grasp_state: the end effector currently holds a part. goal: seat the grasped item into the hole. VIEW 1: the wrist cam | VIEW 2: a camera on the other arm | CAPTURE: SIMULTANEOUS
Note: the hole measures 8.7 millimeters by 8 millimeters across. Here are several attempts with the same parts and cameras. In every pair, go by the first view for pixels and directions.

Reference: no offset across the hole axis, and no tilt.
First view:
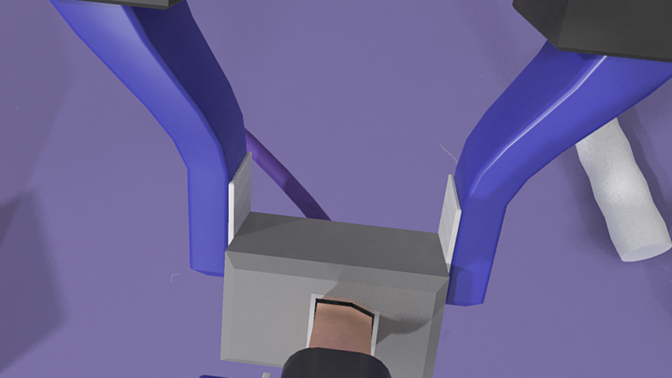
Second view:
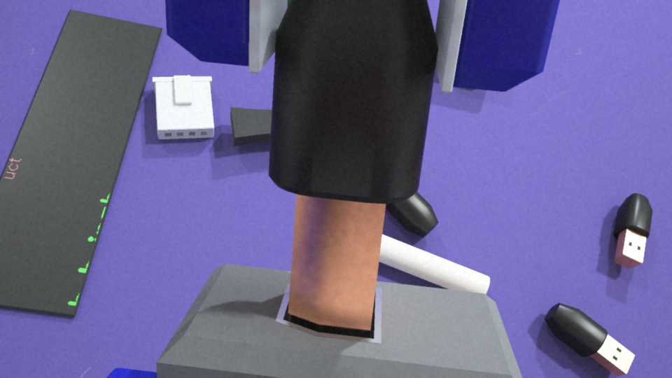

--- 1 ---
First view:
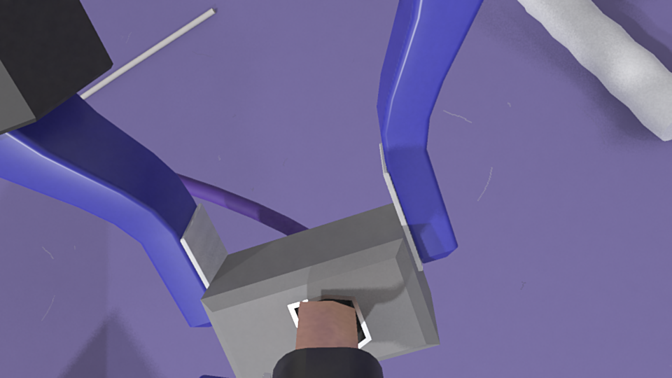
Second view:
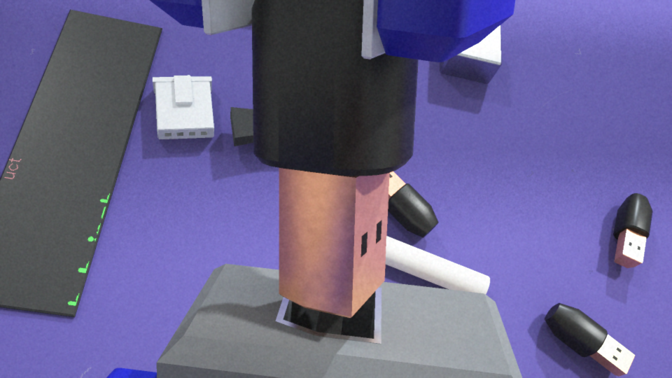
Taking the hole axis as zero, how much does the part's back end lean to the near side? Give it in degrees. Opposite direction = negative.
-1
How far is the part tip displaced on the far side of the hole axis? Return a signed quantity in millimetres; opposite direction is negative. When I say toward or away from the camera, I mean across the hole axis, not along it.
-1.4
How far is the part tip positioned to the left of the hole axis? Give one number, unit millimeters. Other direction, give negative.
+0.6
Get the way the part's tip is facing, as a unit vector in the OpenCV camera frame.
[-0.02, -0.33, 0.95]

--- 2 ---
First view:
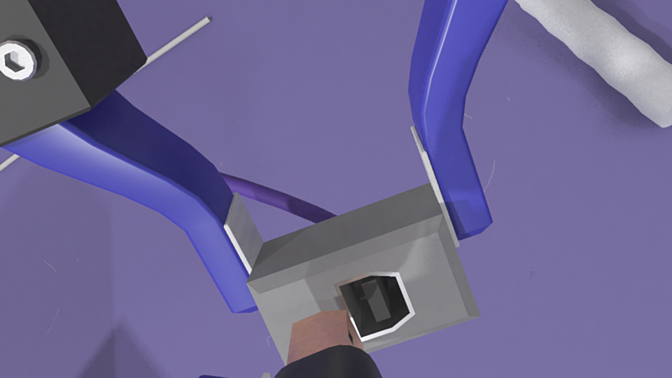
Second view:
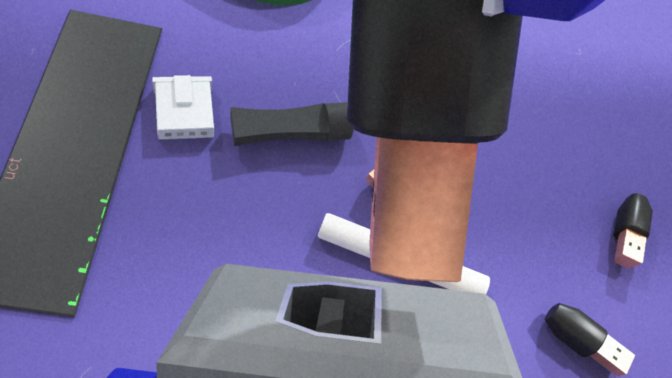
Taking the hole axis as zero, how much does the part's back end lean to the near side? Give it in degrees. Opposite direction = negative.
+1
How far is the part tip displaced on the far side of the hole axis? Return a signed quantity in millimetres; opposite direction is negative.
+2.1
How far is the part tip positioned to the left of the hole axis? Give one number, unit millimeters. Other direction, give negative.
+6.3
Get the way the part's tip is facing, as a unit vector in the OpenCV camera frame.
[0.00, -0.26, 0.97]

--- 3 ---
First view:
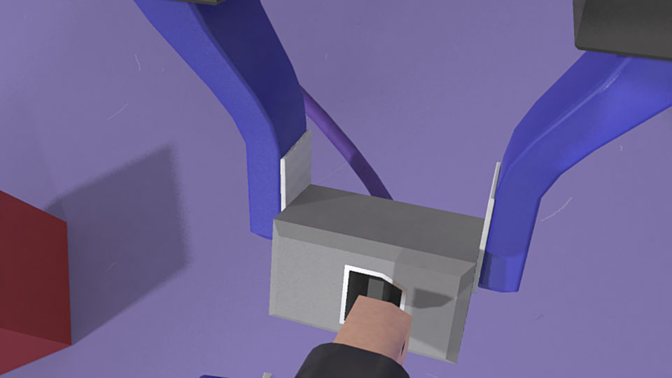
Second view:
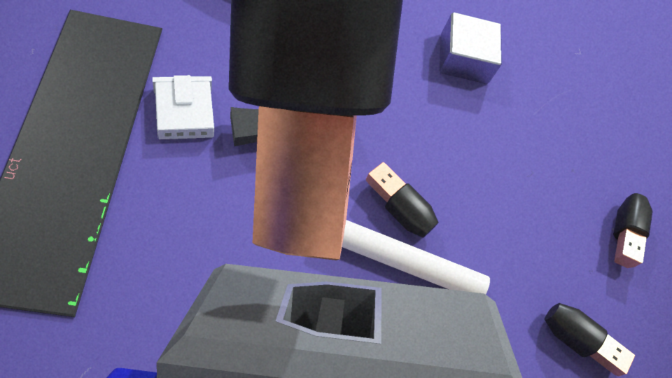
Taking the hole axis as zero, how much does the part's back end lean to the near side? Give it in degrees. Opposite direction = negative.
0
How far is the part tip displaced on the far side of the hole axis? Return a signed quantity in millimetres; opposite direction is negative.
-2.2
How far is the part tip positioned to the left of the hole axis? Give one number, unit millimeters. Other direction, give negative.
-2.7
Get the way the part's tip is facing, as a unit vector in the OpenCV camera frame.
[0.31, -0.34, 0.89]

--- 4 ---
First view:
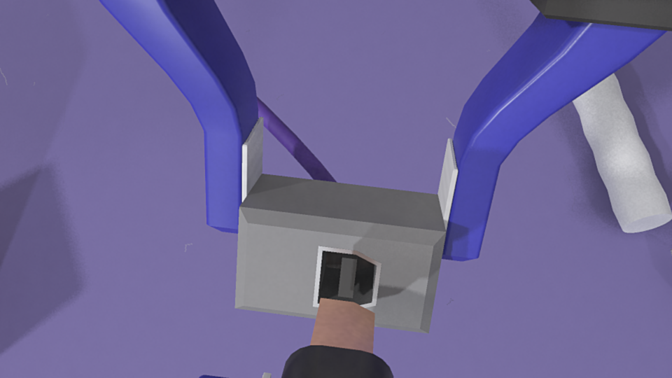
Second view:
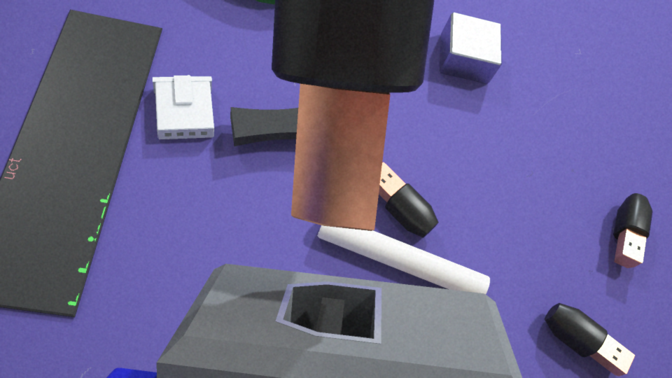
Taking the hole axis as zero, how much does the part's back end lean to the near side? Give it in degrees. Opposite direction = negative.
0
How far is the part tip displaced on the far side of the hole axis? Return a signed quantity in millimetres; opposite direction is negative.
+2.2
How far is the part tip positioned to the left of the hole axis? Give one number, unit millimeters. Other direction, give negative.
-0.7
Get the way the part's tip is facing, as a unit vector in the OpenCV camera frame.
[0.09, -0.33, 0.94]
